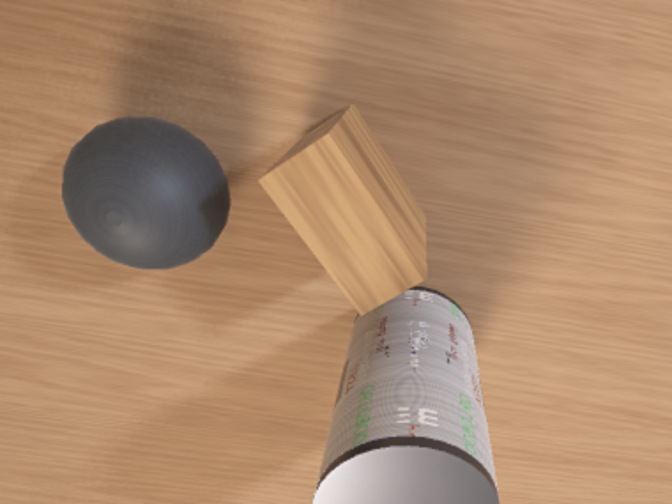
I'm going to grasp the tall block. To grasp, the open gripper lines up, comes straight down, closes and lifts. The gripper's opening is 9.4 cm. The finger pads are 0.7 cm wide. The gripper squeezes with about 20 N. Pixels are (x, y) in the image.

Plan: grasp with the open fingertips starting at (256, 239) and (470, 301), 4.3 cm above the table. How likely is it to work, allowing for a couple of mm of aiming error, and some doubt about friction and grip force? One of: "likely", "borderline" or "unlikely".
unlikely
